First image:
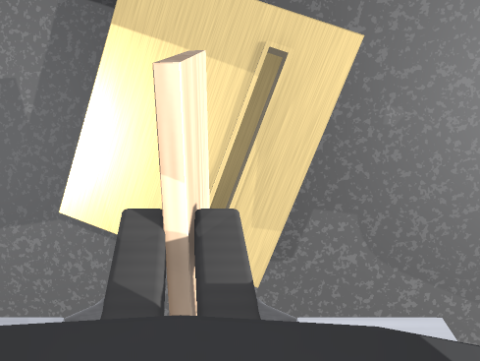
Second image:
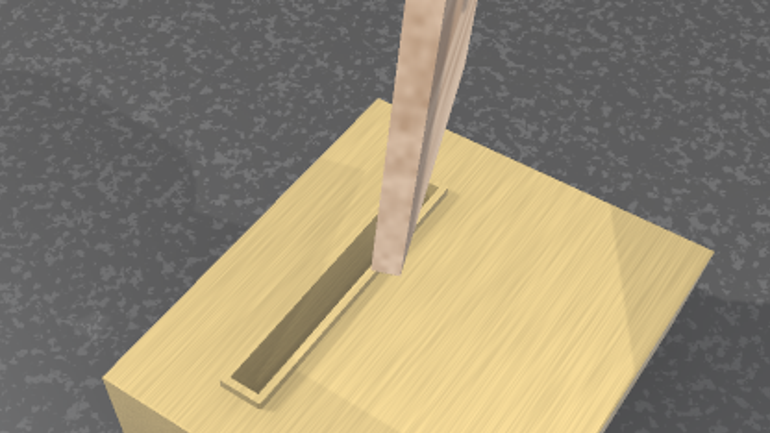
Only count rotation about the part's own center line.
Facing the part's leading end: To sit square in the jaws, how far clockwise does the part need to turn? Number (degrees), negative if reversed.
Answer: -3
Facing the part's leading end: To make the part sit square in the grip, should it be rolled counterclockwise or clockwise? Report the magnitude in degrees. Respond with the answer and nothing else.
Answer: Counterclockwise, 3°
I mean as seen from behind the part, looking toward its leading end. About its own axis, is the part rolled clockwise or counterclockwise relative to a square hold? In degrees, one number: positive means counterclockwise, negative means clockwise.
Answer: +3
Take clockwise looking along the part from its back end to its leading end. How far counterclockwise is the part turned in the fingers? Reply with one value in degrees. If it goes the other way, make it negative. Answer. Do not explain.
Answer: +3
